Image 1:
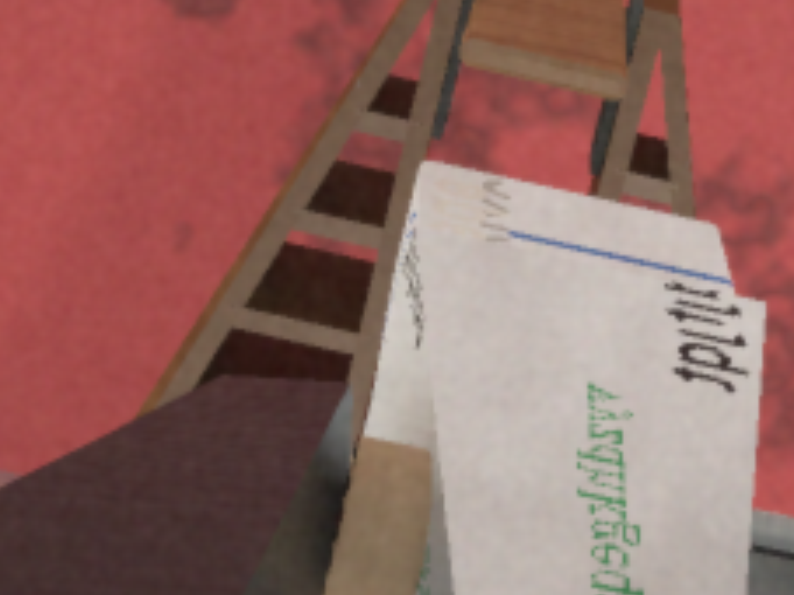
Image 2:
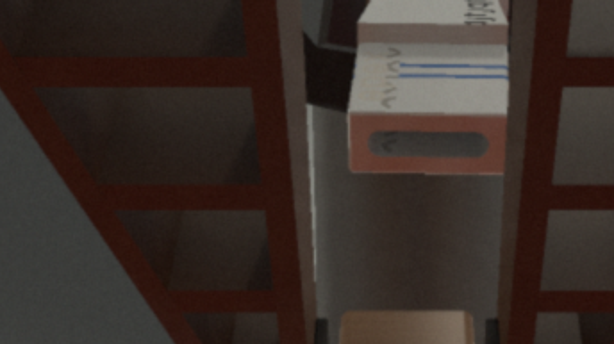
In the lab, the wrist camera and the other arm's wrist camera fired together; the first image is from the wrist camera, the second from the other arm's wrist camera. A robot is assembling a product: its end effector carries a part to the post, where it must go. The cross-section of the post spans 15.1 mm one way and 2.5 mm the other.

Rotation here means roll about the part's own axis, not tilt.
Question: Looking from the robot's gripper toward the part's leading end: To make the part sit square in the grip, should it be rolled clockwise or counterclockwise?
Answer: Counterclockwise
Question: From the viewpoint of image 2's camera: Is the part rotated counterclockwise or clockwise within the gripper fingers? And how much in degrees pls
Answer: Counterclockwise, 11 deg
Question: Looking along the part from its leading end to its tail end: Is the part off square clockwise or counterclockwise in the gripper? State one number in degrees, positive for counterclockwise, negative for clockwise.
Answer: +11
